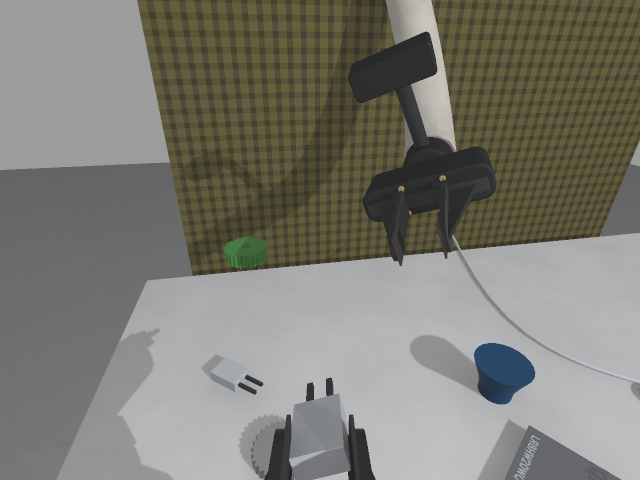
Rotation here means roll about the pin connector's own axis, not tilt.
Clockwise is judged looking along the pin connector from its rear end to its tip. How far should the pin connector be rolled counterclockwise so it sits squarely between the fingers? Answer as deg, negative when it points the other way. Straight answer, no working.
-15.9
